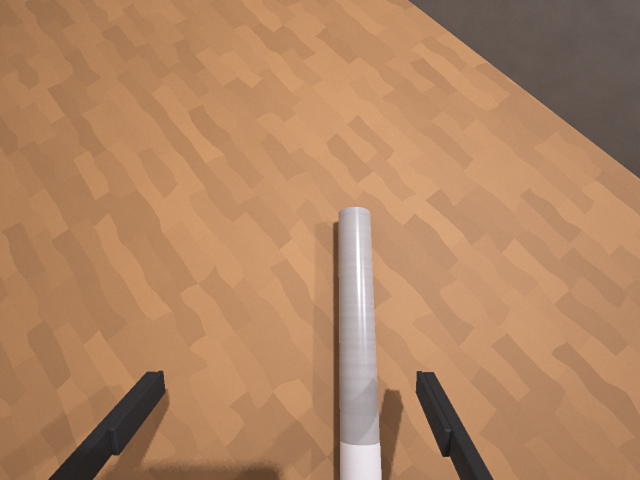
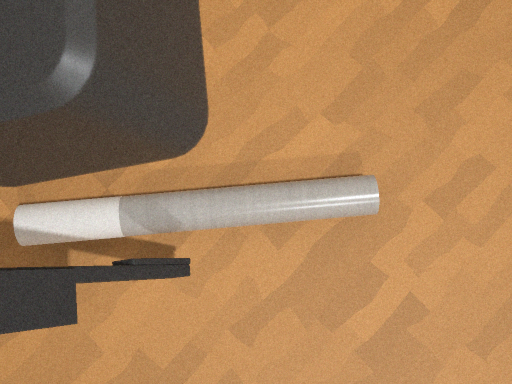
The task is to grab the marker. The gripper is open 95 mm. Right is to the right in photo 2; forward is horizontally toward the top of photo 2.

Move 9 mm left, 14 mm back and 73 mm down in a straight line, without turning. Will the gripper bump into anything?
Yes.
